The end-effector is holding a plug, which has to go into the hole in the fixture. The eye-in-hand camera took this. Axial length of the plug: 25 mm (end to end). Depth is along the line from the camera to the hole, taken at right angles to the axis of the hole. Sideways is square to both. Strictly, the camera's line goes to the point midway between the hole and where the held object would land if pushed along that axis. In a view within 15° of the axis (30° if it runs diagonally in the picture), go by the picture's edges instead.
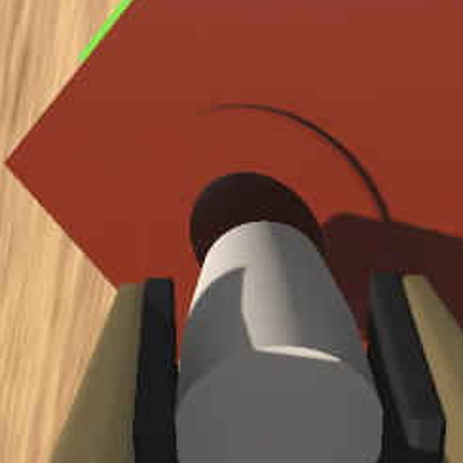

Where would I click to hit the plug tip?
[262, 275]
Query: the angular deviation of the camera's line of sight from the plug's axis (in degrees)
29.8 degrees
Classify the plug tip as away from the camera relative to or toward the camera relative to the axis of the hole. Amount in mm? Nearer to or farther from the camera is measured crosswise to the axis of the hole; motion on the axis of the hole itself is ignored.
Toward, 4.7 mm
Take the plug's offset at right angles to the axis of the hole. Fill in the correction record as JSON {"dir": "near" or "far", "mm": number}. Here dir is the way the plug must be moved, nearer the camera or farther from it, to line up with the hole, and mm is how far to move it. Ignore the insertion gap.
{"dir": "far", "mm": 4.7}
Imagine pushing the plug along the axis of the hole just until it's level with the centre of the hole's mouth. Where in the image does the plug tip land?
[300, 239]
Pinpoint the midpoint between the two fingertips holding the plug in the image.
[271, 358]
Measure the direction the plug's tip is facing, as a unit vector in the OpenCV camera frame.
[-0.01, -0.46, 0.89]
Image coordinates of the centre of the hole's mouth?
[255, 243]
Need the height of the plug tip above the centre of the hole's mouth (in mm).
9.2 mm
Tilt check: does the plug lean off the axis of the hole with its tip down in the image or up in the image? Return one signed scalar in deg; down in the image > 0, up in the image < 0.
-23.0
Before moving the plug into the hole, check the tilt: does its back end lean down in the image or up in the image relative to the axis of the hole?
Down
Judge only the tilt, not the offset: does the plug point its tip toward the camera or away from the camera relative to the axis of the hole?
Away
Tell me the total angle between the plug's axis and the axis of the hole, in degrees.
28.8 degrees
